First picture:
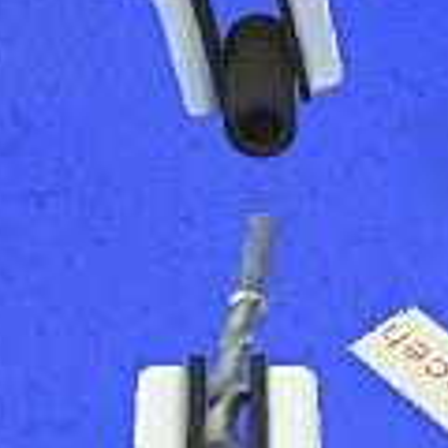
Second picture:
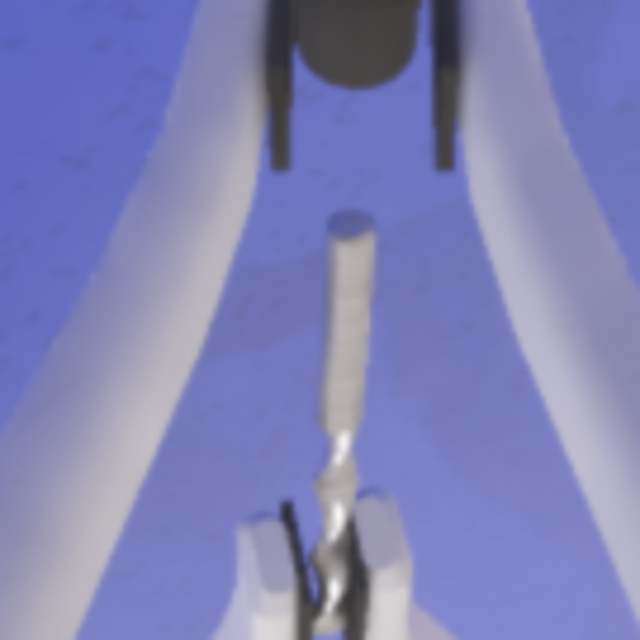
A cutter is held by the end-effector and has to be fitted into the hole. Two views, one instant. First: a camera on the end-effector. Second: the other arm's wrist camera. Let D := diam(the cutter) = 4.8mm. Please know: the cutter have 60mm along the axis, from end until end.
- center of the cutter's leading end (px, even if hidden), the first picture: (263, 228)
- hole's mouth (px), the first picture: (261, 129)
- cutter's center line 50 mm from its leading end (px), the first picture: (229, 402)
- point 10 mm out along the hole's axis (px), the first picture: (262, 170)
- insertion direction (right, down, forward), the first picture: [-0.01, -0.68, 0.73]
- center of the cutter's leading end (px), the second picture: (351, 222)
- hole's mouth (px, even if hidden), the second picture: (356, 40)
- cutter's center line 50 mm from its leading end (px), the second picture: (328, 566)
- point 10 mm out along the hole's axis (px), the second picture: (352, 103)
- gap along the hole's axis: 26.7 mm
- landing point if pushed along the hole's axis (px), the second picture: (361, 67)
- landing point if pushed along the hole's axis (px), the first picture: (260, 113)
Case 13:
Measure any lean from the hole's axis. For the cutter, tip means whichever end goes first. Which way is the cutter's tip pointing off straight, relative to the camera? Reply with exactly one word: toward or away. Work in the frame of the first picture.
away
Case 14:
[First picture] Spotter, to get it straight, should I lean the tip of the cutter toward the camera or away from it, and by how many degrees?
Toward the camera, 17.2°
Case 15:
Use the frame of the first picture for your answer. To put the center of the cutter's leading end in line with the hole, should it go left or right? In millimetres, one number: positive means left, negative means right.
0.0
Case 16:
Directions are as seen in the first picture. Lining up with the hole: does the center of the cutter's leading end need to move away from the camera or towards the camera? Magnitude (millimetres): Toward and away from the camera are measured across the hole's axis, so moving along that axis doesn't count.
away, 2.8 mm
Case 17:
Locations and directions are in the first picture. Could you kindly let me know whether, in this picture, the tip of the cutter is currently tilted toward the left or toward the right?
The tip is tilted toward the right.
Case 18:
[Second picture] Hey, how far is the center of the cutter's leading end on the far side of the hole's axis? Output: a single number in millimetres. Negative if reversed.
-2.7
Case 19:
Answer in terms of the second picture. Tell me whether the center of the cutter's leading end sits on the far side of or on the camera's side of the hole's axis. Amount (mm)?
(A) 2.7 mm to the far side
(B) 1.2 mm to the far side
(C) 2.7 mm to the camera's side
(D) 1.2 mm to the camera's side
C
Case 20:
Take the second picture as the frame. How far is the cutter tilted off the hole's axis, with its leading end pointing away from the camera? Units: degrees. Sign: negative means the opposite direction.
+17.8
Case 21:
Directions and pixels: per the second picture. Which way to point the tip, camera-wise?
Toward the camera.
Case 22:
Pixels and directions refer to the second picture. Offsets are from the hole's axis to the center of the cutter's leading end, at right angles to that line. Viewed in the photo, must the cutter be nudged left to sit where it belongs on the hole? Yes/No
Yes
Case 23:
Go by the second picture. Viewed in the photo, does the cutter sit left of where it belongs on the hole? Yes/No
No
